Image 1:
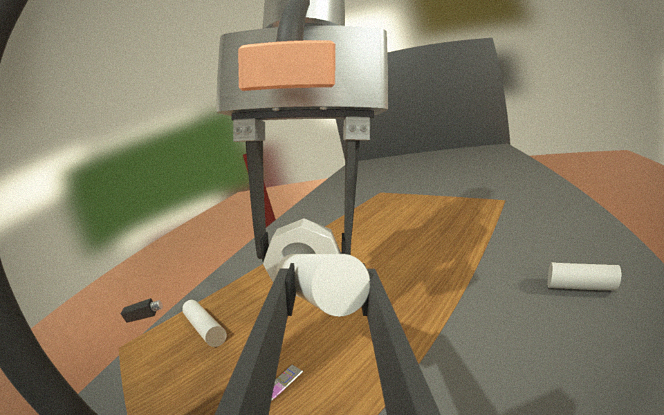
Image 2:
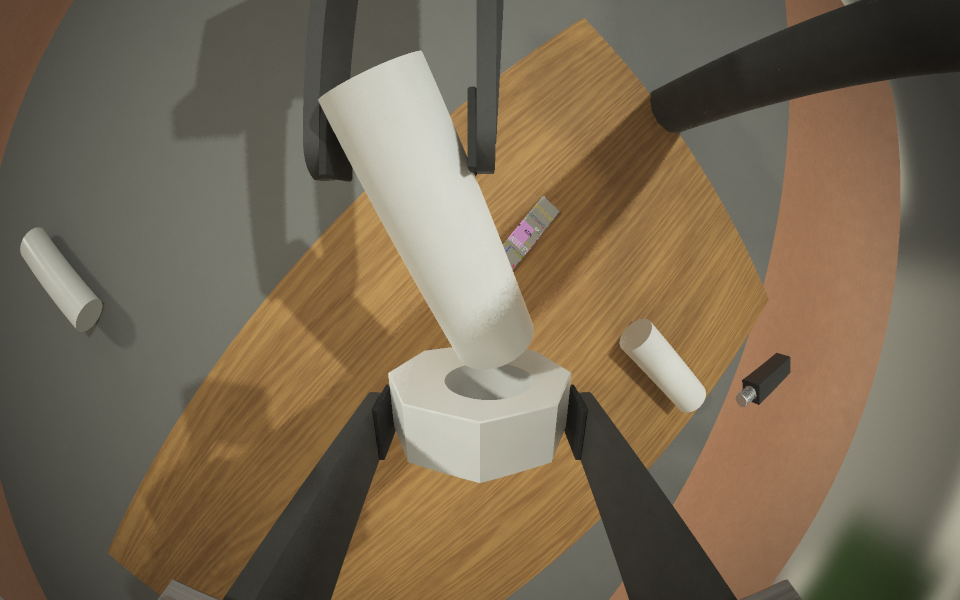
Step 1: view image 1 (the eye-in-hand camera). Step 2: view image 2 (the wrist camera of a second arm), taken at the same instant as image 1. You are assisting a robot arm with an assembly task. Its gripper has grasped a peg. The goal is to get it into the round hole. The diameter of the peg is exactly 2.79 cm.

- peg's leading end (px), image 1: (294, 271)
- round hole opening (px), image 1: (298, 259)
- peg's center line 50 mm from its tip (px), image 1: (314, 277)
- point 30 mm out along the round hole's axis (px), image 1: (294, 277)
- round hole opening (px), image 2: (488, 379)
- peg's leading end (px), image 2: (494, 338)
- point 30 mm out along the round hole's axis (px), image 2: (489, 293)
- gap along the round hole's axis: 13.6 mm
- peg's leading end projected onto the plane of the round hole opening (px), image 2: (494, 374)
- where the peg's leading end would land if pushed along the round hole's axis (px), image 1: (296, 264)

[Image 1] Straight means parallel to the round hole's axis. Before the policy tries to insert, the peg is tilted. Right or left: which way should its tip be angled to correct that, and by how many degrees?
Right, 14 degrees

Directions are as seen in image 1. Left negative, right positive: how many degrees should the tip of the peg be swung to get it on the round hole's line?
14°

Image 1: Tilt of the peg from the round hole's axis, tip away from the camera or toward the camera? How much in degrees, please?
away, 28 degrees

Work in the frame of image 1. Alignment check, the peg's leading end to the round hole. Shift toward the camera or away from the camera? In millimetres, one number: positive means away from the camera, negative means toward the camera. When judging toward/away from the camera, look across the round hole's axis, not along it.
-4.4

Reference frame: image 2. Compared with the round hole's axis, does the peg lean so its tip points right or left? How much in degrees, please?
right, 20 degrees

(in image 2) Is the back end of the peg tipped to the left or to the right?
left

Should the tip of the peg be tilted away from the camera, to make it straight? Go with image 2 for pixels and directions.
No

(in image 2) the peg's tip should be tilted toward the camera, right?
yes
